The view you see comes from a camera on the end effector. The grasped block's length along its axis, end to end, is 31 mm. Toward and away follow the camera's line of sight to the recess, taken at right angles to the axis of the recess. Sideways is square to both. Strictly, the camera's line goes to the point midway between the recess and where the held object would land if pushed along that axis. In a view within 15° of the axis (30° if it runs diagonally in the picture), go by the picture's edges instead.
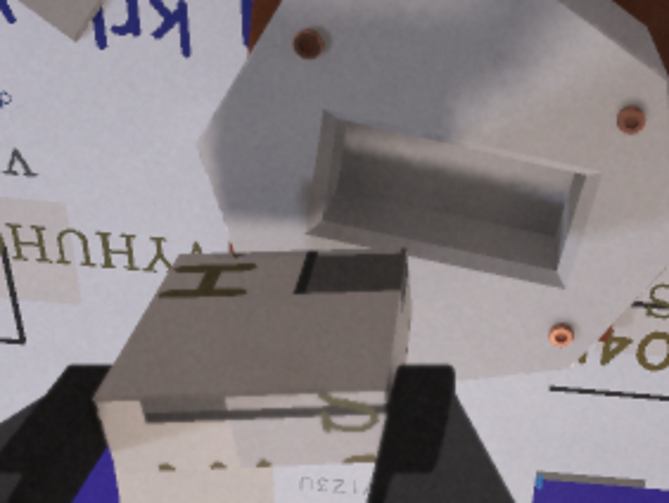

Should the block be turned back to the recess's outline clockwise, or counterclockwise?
clockwise

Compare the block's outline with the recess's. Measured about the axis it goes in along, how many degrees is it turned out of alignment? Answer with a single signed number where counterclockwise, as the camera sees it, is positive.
+13.9 degrees

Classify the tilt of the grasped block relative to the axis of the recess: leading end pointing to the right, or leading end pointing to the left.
Left

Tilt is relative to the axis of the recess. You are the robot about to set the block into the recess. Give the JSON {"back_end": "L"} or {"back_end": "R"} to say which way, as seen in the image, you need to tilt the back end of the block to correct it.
{"back_end": "L"}

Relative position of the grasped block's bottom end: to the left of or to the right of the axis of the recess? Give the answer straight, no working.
Left

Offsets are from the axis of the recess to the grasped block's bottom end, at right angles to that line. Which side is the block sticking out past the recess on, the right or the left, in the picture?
left

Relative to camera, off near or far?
Far

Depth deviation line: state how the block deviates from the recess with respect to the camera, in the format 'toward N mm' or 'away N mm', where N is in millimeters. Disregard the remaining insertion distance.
away 15 mm

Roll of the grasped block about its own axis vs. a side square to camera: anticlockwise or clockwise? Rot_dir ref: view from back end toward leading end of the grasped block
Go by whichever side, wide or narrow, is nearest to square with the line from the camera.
Anticlockwise

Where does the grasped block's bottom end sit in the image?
(299, 282)

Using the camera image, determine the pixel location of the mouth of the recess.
(450, 203)

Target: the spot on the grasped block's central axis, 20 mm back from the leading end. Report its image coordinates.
(269, 371)

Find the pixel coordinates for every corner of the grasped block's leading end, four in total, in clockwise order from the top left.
(179, 252), (407, 246), (412, 311), (194, 318)

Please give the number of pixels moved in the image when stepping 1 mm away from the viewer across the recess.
5.5

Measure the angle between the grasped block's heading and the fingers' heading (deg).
3.6

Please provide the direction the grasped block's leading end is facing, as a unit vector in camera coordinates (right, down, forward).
[-0.06, -0.46, 0.89]

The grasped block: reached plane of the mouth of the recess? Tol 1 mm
No

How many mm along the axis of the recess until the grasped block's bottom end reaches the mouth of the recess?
12 mm

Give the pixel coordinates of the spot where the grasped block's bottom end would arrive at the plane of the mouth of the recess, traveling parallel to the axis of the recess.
(317, 243)
